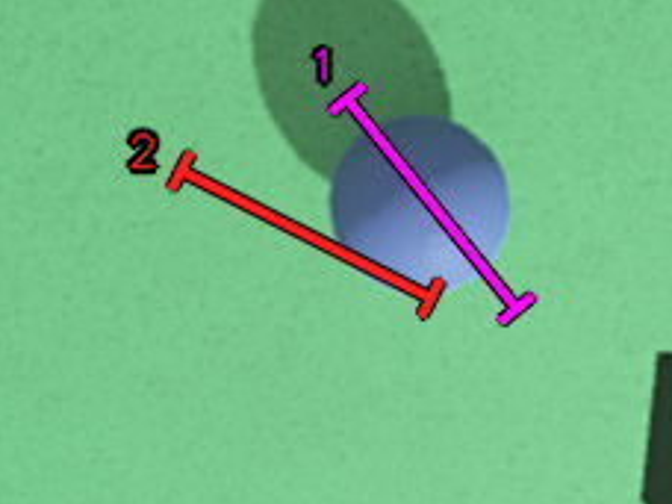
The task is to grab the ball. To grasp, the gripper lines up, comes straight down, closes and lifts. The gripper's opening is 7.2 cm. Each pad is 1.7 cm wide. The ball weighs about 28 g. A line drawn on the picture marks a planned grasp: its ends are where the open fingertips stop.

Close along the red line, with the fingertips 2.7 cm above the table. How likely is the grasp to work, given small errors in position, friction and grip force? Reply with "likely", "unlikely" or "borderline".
unlikely
